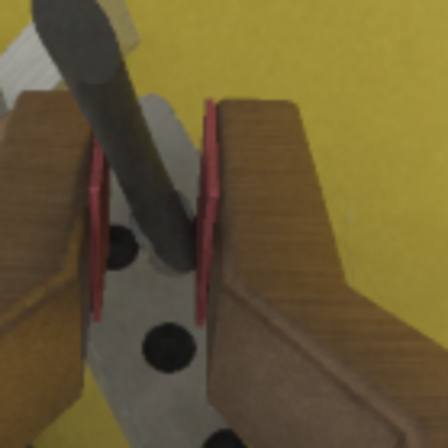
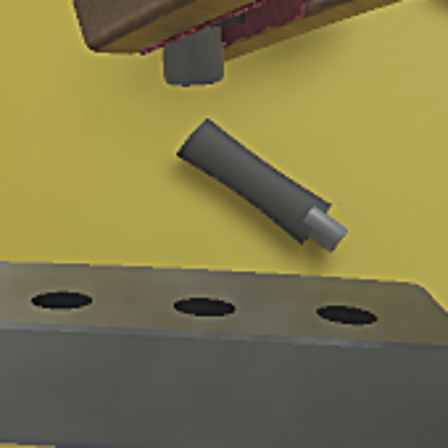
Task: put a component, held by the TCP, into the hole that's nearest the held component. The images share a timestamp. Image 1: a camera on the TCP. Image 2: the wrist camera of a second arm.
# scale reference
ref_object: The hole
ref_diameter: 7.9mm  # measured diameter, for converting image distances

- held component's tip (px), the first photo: (176, 250)
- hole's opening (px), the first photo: (168, 347)
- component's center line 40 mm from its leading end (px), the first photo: (88, 61)
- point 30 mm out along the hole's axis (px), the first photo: (177, 267)
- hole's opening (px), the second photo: (204, 306)
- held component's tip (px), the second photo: (194, 80)
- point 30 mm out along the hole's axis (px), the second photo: (216, 69)
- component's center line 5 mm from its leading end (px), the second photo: (191, 40)
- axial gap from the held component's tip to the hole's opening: 0.0286 m
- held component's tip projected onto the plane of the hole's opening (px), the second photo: (184, 303)
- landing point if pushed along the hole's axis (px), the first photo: (168, 329)
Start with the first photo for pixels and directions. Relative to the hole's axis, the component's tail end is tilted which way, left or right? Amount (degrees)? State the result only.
left, 13°
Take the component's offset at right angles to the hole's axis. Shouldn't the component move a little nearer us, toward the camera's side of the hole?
Yes
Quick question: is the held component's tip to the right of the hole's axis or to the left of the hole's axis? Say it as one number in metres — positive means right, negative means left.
-0.0004
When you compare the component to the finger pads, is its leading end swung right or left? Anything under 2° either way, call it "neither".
right
